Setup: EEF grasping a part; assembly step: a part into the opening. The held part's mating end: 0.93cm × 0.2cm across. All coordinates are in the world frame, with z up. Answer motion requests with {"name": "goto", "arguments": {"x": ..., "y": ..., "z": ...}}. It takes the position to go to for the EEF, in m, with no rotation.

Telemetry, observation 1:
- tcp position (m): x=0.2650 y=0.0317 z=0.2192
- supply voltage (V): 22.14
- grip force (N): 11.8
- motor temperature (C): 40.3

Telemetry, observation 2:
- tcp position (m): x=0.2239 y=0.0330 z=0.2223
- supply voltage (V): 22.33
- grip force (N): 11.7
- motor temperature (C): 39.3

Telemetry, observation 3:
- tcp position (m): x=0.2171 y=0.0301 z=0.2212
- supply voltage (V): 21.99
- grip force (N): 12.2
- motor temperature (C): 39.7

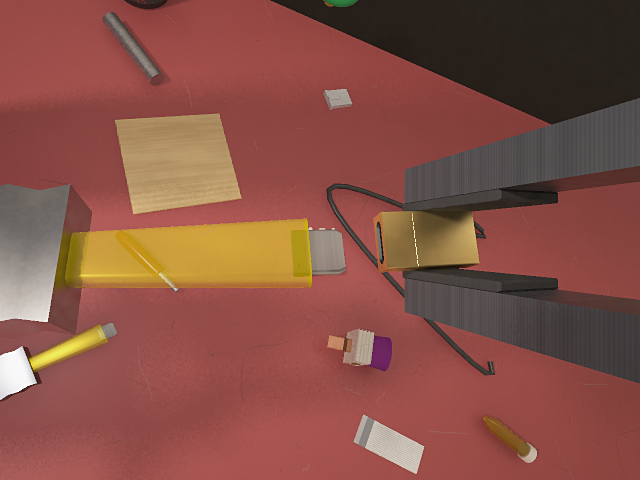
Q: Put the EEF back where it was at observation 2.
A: {"name": "goto", "arguments": {"x": 0.2239, "y": 0.0330, "z": 0.2223}}

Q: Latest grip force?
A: 12.2 N
